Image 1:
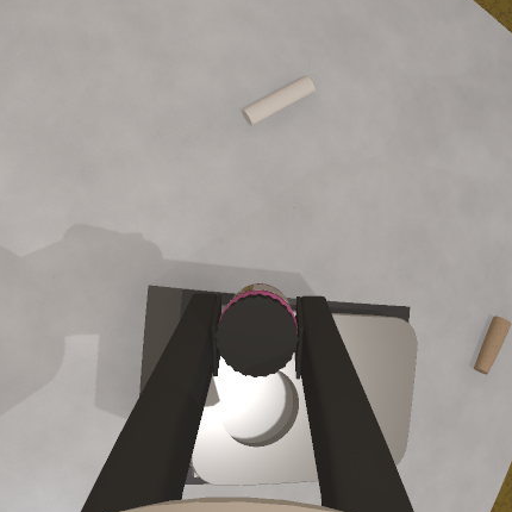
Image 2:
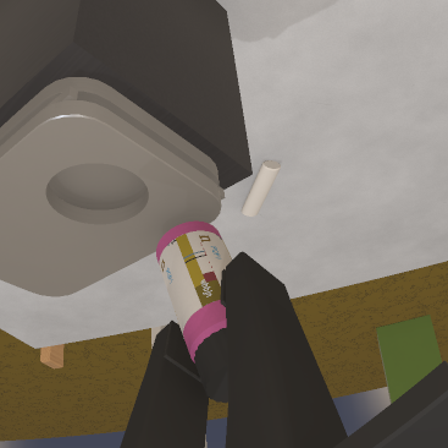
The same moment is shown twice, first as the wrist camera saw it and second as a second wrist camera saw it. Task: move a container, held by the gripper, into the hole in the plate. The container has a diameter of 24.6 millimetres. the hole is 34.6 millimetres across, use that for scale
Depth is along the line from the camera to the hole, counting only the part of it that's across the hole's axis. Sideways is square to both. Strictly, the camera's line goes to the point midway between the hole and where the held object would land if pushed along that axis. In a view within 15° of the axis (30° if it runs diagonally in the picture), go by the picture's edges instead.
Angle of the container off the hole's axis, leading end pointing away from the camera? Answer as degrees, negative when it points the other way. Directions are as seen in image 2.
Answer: 18

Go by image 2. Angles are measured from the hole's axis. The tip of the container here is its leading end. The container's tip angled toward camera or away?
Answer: away

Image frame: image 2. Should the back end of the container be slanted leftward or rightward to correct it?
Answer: It should be slanted leftward.

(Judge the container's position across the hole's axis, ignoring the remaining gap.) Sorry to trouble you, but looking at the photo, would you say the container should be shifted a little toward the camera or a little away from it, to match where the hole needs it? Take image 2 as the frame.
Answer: toward

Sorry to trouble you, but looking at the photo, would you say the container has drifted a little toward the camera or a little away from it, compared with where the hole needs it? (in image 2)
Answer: away
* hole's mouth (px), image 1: (260, 407)
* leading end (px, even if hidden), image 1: (259, 314)
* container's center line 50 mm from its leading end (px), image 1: (257, 331)
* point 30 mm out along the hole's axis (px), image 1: (288, 425)
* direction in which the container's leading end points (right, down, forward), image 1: [0.01, 0.06, 1.00]
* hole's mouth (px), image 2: (97, 196)
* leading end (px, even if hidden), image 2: (187, 244)
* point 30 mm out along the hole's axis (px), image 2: (94, 276)
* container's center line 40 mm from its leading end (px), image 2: (221, 326)
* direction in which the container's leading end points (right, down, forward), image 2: [-0.31, -0.60, 0.73]
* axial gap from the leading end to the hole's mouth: 4.8 mm
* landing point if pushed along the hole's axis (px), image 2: (186, 233)
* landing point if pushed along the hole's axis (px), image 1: (255, 313)

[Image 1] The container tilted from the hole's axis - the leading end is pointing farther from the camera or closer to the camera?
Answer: farther

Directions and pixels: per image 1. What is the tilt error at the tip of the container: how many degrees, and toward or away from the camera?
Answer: 18° away from the camera
